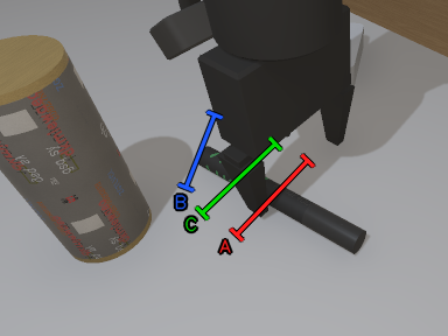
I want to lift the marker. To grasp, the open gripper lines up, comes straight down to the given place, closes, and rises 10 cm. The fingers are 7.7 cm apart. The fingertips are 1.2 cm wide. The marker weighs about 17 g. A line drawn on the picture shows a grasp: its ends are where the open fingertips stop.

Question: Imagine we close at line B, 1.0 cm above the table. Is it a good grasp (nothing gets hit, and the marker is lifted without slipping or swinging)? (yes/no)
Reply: no
